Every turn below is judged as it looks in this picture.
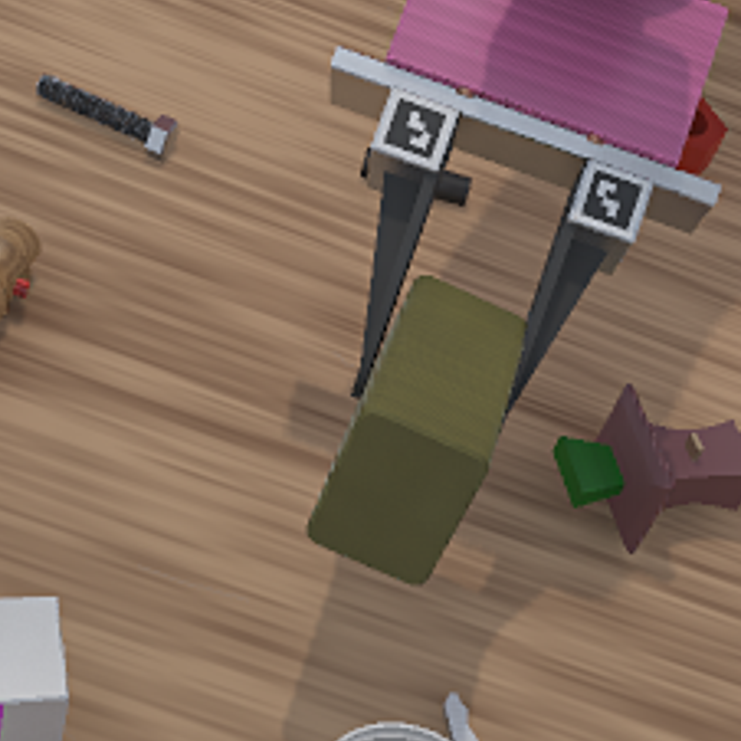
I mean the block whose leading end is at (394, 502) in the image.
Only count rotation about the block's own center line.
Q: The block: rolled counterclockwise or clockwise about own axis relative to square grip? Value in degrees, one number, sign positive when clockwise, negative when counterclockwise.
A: 6
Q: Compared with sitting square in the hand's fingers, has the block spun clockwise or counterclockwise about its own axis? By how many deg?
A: clockwise, 6°
